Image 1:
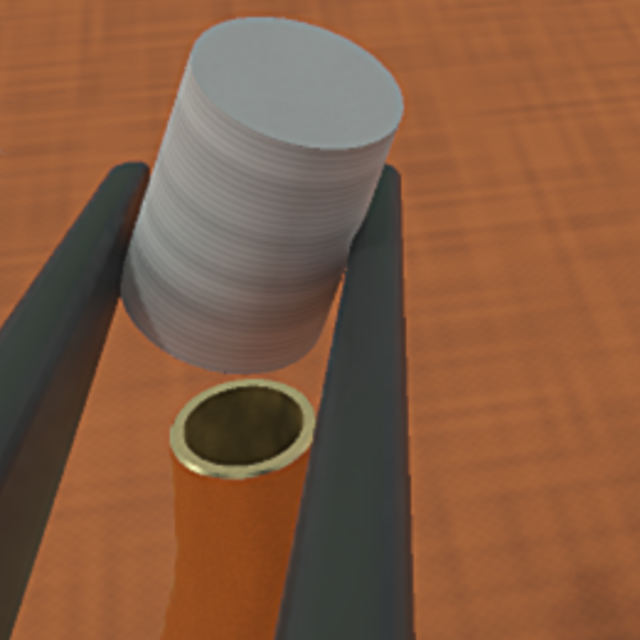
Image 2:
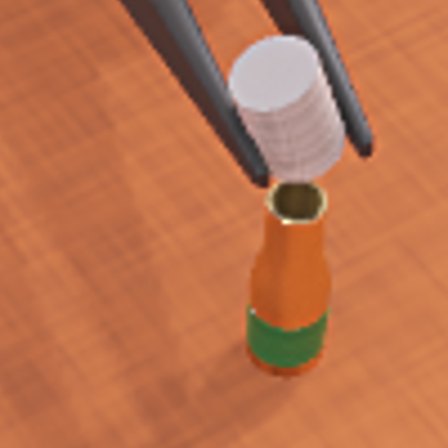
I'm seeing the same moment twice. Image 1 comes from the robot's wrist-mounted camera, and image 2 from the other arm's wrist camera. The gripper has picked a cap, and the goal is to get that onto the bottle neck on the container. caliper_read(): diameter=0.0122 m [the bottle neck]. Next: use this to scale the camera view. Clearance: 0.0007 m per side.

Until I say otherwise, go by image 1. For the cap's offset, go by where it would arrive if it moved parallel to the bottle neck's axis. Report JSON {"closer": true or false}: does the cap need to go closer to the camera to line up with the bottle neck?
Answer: {"closer": false}
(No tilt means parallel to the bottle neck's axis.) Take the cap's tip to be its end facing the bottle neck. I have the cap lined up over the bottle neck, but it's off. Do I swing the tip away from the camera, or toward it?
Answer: Toward the camera.
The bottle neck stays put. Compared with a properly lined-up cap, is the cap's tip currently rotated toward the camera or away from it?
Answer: The tip is rotated 6° away from the camera.
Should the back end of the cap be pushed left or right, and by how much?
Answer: Left, 18°
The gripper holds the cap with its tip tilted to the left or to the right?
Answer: The tip is tilted to the left.
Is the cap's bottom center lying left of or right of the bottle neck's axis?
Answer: Left
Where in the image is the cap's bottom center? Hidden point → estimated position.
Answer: [222, 300]
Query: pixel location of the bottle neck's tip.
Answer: [243, 424]
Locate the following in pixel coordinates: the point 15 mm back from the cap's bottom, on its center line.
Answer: [274, 149]
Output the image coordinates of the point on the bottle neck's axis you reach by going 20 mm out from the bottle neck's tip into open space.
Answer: [234, 215]
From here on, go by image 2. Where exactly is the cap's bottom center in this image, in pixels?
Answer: [303, 146]
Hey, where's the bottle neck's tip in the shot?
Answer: [297, 199]
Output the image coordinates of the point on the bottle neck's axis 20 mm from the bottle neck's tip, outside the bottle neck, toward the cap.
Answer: [303, 127]
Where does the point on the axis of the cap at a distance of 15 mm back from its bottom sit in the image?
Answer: [282, 96]
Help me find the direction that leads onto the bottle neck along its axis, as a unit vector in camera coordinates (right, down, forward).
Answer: [0.00, 0.48, 0.88]
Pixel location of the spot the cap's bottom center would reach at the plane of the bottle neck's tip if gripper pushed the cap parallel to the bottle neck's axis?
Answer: [299, 193]
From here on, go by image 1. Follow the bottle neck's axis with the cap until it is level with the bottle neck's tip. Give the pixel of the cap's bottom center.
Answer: [229, 436]
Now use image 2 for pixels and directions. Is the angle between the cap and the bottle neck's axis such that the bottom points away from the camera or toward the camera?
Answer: Away
